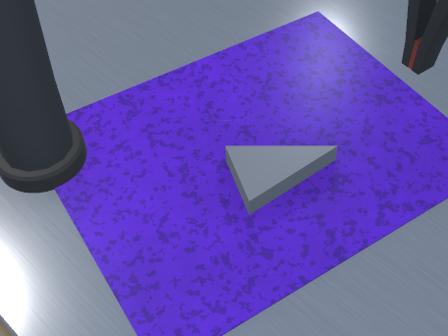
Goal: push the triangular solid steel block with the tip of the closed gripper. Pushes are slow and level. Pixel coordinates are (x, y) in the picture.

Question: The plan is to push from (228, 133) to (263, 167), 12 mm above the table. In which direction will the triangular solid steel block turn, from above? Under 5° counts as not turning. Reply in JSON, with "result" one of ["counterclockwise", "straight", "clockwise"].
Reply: {"result": "counterclockwise"}
